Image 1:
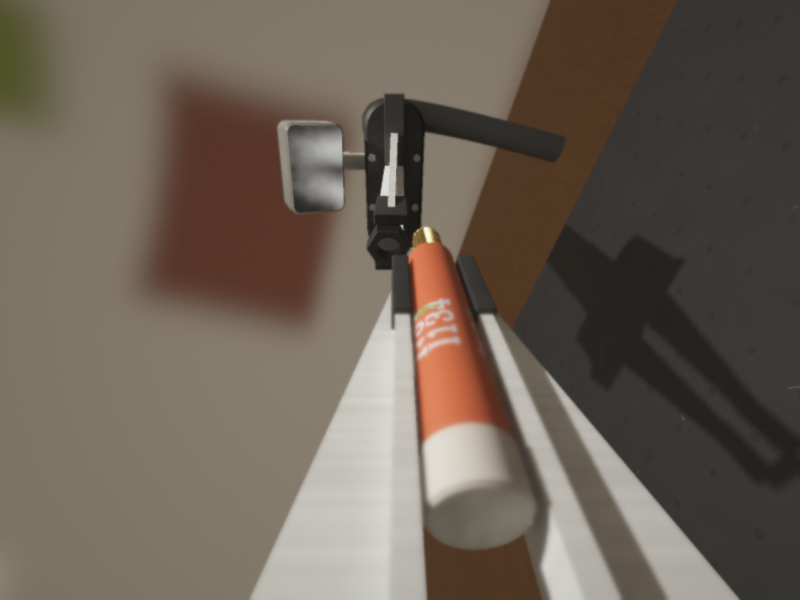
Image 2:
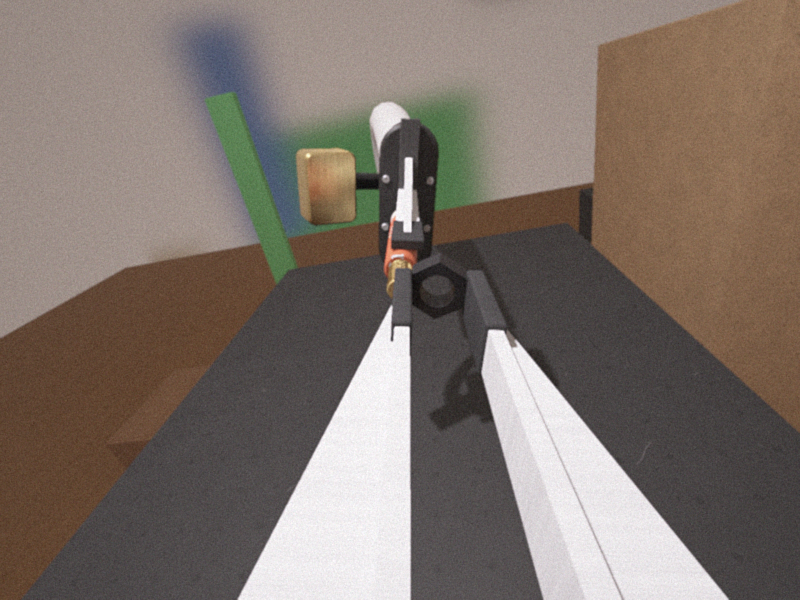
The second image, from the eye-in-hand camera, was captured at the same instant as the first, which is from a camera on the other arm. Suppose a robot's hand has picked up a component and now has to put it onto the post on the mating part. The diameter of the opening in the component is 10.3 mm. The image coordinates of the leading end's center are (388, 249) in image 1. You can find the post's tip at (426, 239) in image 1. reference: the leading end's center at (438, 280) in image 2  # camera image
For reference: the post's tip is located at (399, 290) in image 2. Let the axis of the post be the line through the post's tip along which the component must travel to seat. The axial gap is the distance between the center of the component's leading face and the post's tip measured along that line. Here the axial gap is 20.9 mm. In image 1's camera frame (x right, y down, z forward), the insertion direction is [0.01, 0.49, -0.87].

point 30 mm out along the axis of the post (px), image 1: (421, 215)
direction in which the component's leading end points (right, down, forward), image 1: [0.01, 0.57, -0.82]
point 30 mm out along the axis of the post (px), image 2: (397, 332)
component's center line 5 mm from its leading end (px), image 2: (437, 286)
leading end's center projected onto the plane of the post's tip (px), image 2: (434, 256)
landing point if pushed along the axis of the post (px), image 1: (386, 270)
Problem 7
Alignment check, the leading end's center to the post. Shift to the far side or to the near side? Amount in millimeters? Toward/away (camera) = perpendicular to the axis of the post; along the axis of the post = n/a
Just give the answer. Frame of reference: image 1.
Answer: near side, 10.9 mm
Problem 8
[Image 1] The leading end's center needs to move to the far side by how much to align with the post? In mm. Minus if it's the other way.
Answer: -10.9
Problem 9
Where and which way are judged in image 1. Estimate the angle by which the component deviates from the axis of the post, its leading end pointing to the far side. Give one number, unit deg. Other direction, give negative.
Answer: 6
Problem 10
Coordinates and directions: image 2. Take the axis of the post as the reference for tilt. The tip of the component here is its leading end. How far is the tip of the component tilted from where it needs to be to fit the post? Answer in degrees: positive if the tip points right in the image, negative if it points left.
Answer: +6°
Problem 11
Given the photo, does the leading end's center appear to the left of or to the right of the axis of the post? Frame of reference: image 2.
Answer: right
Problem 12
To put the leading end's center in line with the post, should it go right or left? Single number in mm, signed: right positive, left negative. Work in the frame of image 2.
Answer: -13.2
